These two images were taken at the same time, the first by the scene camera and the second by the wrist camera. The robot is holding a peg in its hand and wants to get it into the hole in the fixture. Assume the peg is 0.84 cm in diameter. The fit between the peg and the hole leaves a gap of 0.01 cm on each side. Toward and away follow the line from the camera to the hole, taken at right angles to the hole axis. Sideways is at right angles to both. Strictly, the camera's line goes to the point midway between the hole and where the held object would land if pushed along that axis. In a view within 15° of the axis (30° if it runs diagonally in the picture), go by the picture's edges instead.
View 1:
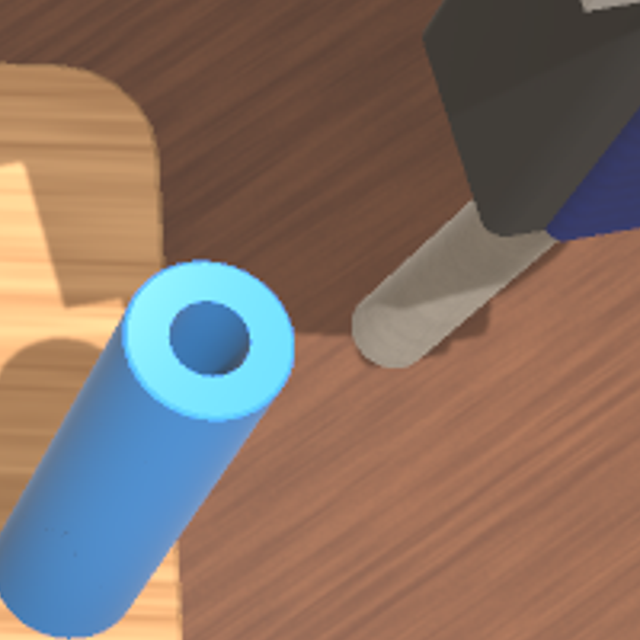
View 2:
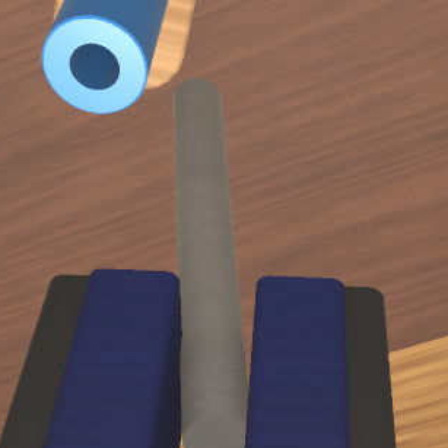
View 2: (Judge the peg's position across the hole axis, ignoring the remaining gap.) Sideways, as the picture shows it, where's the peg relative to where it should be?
Too far right
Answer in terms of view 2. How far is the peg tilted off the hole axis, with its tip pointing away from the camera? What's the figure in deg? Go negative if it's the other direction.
-1
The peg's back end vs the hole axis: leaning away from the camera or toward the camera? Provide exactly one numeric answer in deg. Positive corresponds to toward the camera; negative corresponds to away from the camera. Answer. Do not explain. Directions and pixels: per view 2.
-1
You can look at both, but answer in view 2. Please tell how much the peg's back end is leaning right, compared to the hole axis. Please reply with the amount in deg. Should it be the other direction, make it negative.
7
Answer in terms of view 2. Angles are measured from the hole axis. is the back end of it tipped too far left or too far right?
right
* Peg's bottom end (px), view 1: (390, 330)
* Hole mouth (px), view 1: (209, 338)
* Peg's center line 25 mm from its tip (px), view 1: (491, 240)
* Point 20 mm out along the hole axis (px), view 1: (256, 263)
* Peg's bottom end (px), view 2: (197, 100)
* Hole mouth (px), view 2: (94, 67)
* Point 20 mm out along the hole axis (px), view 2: (74, 124)
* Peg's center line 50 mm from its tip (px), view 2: (208, 286)
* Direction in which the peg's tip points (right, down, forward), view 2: [-0.13, -0.69, 0.71]
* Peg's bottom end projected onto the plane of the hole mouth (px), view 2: (198, 92)
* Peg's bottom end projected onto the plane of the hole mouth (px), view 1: (382, 341)
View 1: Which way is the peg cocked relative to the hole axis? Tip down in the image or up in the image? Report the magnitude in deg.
Up, 1°
